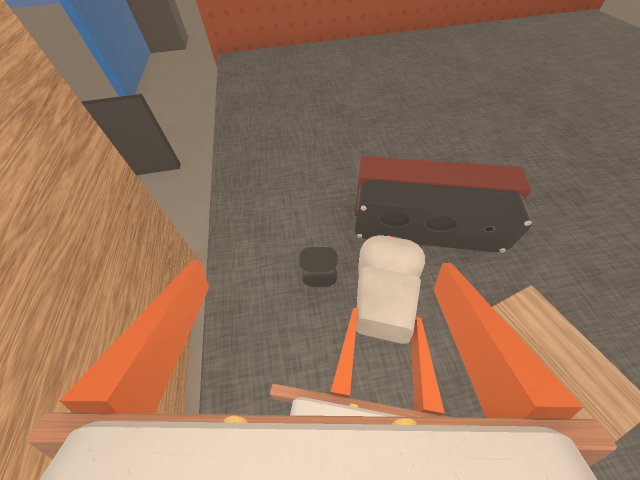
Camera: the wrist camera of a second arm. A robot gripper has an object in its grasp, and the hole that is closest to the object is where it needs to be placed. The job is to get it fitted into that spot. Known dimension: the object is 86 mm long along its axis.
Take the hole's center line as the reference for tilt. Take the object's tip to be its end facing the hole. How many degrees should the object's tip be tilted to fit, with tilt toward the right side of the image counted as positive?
-3°
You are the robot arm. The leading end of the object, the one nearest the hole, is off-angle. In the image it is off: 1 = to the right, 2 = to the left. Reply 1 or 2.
1
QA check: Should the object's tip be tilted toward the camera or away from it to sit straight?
The tip should be tilted 12° toward the camera.
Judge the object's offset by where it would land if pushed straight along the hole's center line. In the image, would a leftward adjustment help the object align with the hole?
No
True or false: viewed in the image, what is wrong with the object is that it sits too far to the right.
False
